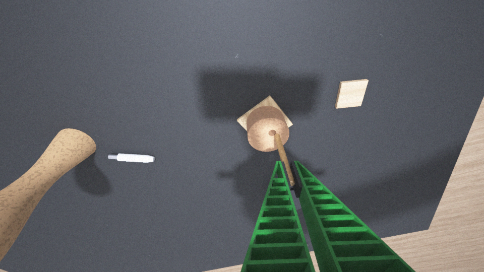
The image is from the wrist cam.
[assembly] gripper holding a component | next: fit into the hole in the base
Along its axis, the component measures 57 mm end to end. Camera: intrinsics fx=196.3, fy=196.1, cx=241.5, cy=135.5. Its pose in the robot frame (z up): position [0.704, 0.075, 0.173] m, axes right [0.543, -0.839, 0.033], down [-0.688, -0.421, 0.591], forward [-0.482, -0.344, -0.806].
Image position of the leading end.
(276, 135)
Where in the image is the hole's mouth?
(272, 132)
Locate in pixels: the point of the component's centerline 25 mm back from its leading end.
(282, 153)
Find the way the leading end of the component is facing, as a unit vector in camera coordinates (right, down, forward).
[-0.03, -0.59, 0.81]
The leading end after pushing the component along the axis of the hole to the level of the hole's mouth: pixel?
(276, 134)
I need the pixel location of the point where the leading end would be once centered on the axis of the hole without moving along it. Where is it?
(272, 133)
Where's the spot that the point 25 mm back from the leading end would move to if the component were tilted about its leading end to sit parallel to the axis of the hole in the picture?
(282, 153)
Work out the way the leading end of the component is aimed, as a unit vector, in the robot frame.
[0.00, 0.00, -1.00]
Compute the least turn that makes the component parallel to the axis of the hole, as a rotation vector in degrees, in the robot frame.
[0, 0, 0]
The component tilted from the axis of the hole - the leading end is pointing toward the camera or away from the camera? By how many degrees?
0 degrees
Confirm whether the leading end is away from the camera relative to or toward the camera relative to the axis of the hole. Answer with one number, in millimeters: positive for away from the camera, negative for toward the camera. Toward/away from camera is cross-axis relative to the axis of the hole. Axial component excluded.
3.6
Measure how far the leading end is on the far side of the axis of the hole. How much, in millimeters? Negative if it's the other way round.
3.6
